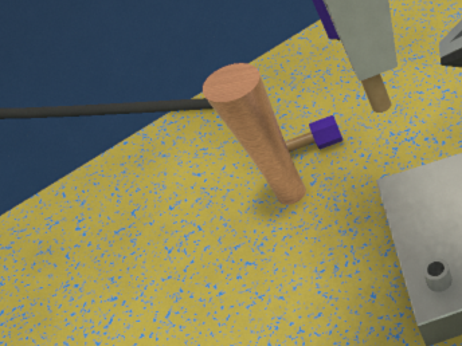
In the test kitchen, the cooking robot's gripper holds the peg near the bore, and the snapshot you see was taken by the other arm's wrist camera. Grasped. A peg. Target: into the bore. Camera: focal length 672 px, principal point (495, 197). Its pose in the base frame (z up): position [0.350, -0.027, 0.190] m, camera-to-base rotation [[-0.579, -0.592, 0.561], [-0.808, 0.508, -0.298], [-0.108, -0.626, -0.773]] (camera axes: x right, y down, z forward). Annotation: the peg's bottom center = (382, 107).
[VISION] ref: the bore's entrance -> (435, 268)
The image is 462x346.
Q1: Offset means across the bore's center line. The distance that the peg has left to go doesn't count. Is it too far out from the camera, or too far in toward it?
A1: Too far out from the camera, 3.5 mm.
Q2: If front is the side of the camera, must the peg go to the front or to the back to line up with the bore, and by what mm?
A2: To the front, 3.5 mm.
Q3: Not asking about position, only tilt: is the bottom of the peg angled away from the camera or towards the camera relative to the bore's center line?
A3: Towards
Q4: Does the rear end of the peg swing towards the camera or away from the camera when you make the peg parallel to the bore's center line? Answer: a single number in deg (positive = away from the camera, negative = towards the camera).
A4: -5
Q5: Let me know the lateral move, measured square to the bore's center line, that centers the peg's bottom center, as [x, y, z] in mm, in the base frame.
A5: [-3.4, 0.9, 0.0]
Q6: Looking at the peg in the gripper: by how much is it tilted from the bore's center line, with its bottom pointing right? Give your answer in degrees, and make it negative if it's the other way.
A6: 3
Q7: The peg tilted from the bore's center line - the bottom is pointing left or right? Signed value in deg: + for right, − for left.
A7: 3
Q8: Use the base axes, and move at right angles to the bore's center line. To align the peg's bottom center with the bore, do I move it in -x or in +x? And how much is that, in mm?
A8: -x, 3.4 mm
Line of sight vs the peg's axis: 55 degrees
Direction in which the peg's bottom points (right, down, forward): [0.18, 0.68, 0.71]
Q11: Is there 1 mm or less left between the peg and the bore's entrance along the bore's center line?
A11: No
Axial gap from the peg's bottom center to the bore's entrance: 65.3 mm
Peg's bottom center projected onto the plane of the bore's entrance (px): (432, 260)
